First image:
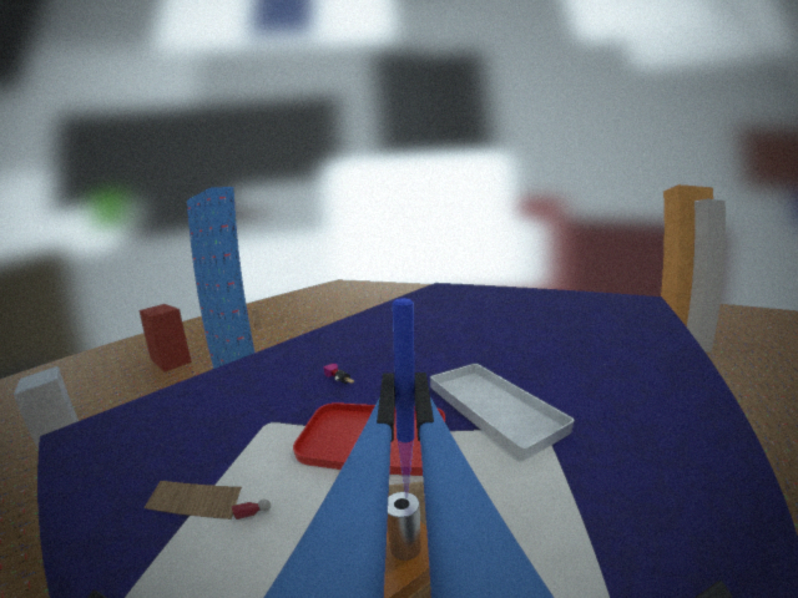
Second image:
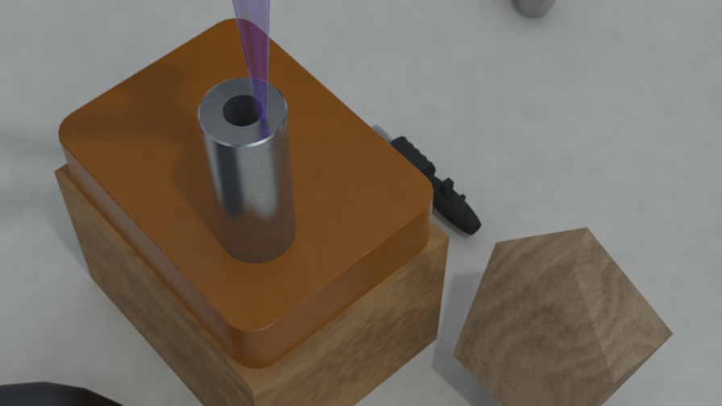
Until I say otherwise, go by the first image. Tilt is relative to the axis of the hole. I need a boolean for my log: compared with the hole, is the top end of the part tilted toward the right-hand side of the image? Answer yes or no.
yes

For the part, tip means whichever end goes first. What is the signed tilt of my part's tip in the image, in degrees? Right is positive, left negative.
-2°

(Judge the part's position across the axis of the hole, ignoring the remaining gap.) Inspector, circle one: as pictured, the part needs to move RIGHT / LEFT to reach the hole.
Left

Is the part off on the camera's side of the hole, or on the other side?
the other side
